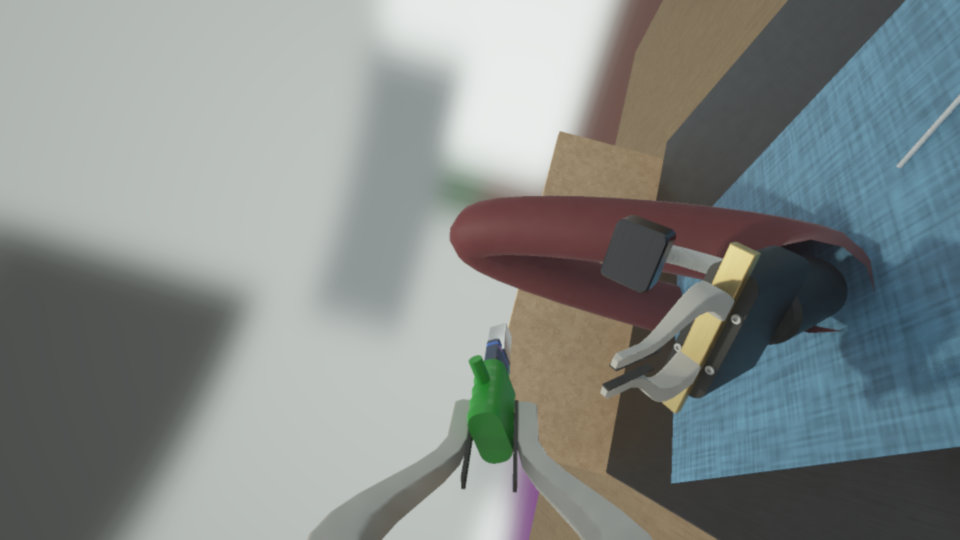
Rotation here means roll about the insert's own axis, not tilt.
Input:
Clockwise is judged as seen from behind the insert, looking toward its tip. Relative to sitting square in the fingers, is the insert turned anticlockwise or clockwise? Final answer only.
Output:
anticlockwise
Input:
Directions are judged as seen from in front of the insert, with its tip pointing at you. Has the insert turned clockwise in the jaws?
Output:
yes
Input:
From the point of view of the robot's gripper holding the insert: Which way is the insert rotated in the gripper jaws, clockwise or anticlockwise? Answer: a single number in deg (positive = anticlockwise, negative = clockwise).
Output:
19
